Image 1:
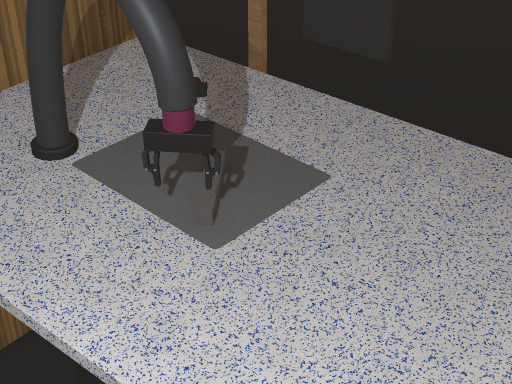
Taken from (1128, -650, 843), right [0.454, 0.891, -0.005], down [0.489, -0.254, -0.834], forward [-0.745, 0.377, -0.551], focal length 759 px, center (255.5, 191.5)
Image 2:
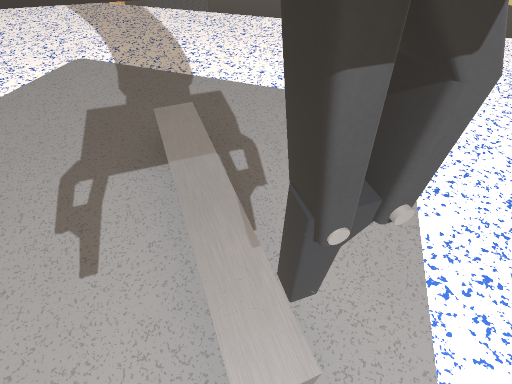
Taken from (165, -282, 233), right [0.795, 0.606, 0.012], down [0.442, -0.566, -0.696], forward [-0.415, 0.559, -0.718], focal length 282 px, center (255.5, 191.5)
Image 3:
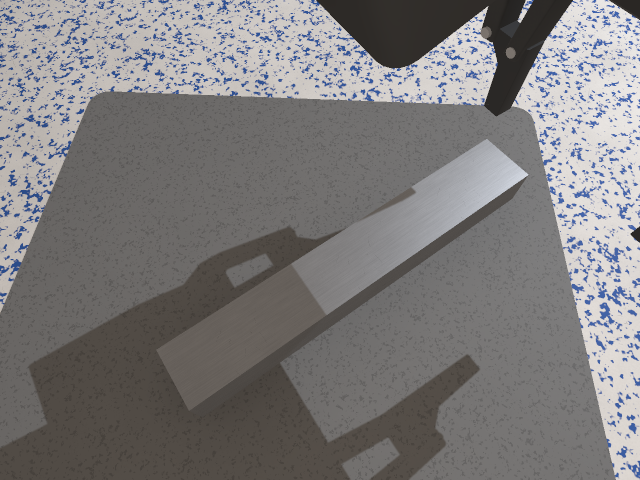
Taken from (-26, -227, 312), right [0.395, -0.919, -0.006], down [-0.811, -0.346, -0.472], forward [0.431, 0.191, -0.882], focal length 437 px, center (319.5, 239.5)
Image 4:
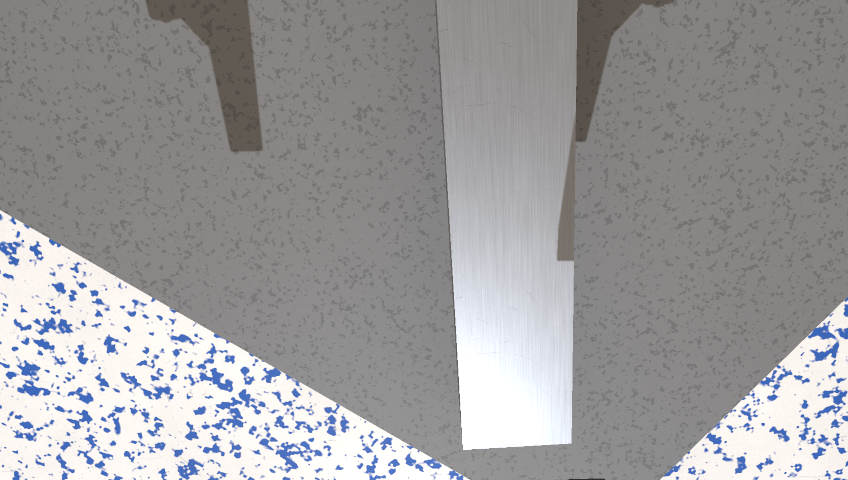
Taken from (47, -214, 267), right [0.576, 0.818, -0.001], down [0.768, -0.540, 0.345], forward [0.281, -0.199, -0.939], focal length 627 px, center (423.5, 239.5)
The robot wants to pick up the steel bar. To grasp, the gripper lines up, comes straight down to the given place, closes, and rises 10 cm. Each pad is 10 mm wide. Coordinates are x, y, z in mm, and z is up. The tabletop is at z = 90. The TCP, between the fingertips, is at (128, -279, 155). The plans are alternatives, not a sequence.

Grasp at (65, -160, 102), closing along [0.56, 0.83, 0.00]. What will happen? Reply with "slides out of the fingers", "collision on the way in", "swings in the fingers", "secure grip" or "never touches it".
collision on the way in

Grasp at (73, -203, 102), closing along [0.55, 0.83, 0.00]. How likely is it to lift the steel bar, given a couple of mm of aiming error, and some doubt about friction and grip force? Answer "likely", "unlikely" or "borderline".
likely

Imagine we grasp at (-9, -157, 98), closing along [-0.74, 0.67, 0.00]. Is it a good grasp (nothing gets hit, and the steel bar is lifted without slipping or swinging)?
No.

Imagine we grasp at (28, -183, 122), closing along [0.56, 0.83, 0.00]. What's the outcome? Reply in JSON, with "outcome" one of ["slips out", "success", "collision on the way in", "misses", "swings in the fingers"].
{"outcome": "misses"}

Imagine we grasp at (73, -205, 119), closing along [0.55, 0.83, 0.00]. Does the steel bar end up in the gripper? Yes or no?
No
